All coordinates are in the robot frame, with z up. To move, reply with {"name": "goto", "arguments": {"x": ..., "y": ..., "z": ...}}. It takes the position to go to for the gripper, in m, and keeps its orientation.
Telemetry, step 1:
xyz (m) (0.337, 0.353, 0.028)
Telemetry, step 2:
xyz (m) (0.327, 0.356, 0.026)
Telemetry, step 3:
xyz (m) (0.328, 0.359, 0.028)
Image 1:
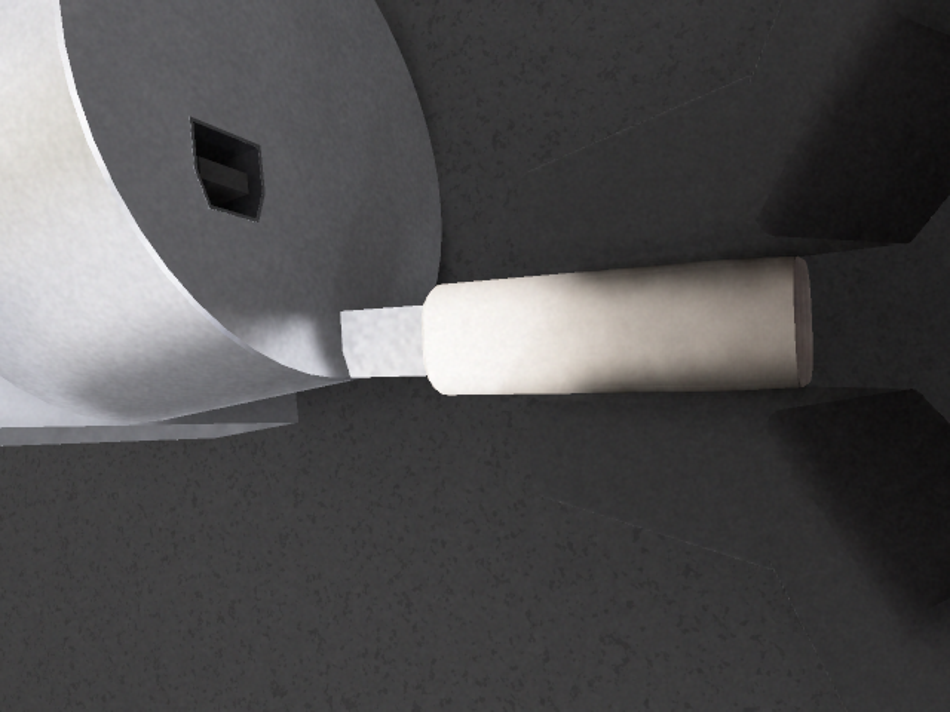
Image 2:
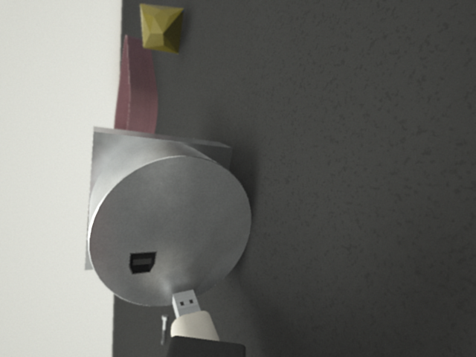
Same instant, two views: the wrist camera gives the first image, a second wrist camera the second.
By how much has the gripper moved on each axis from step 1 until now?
(-0.009, 0.006, 0.000)
